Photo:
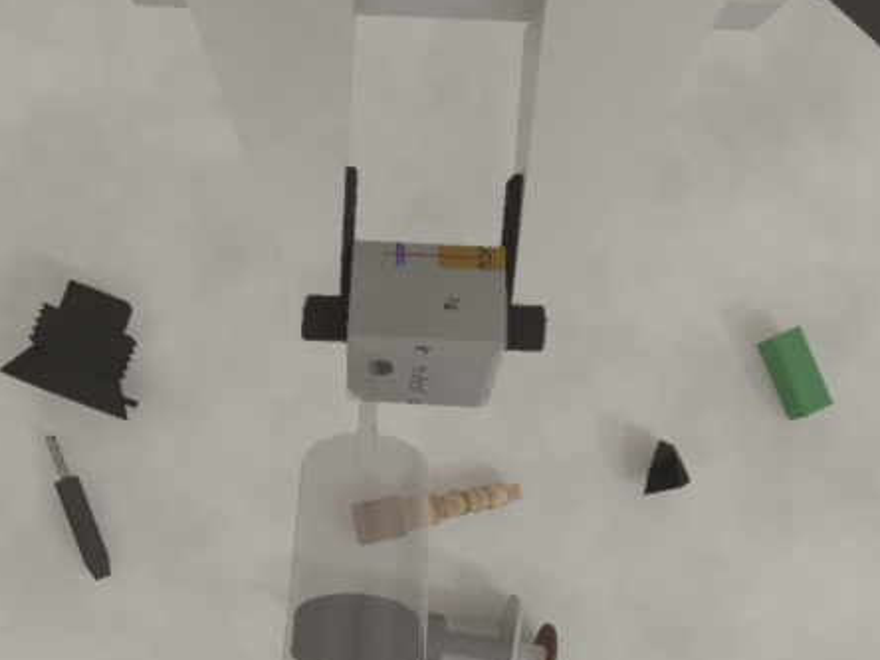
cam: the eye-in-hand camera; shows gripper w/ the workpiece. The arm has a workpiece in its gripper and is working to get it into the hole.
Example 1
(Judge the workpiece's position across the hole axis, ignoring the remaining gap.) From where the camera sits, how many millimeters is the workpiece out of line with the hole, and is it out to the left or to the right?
1.8 mm, to the left
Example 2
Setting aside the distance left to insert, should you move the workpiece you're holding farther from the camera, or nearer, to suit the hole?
Nearer
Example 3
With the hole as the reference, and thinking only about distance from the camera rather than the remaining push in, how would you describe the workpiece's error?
Further from the camera than the target
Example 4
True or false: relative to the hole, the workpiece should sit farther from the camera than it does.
False
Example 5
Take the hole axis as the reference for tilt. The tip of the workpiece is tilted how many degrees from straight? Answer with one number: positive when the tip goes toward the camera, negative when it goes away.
-6°
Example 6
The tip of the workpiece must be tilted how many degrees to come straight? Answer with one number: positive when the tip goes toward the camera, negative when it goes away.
+6°
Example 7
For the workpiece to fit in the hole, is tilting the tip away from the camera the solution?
No
